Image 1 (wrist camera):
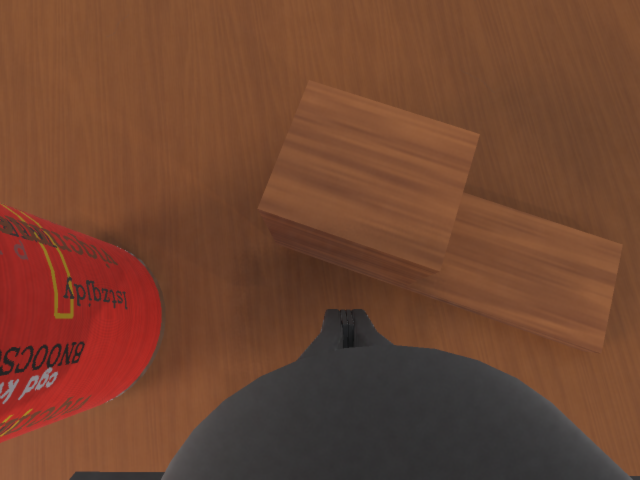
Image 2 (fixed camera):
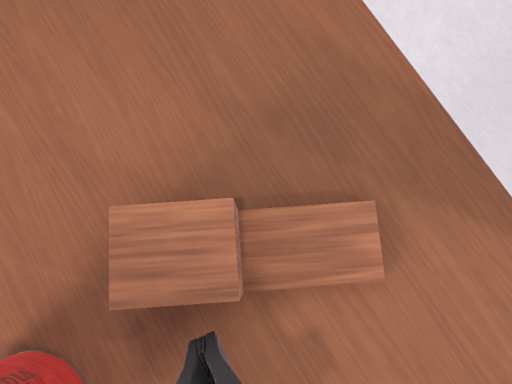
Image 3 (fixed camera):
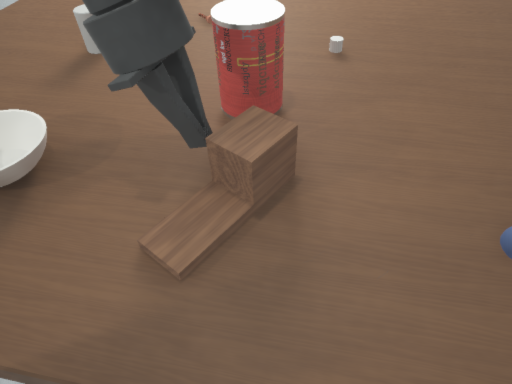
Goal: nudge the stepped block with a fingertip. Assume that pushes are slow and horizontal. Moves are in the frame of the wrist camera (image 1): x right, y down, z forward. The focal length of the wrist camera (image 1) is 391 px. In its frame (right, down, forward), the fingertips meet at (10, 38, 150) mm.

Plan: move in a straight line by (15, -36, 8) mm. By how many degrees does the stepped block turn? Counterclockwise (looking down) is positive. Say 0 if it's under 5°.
0

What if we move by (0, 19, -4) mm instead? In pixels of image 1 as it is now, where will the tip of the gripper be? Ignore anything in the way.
(345, 391)

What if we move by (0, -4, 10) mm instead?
(343, 321)

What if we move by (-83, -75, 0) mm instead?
(128, 142)

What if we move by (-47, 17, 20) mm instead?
(234, 365)

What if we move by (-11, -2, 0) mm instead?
(316, 331)

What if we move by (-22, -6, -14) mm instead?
(283, 330)
